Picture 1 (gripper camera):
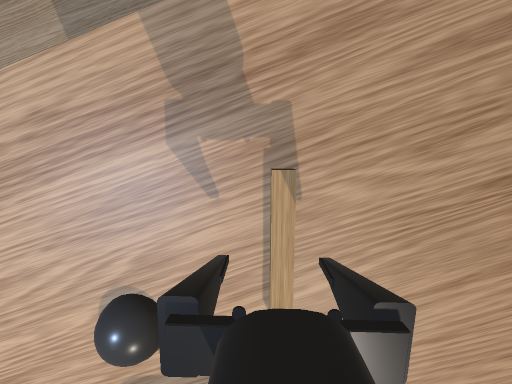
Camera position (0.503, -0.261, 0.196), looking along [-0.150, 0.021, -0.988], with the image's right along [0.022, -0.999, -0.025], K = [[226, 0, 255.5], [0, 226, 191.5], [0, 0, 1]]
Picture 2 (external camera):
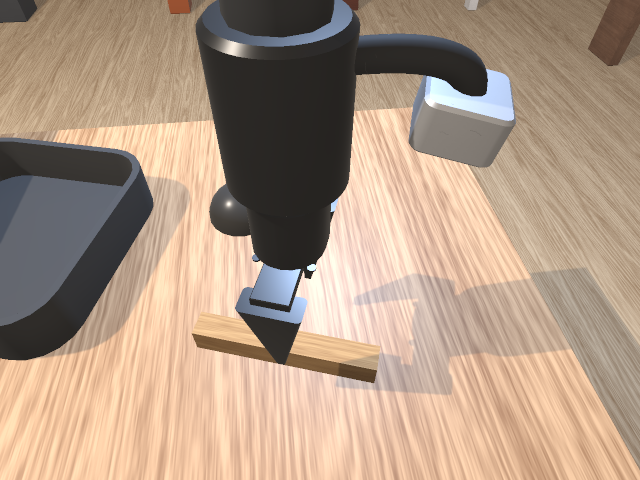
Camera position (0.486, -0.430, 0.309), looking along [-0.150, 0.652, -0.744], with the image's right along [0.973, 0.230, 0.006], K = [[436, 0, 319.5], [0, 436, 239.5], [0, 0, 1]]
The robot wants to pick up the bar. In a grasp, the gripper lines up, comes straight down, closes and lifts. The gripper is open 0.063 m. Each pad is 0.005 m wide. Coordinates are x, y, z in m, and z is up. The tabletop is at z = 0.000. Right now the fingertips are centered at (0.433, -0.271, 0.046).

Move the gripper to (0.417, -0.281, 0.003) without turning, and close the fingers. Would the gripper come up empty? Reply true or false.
false
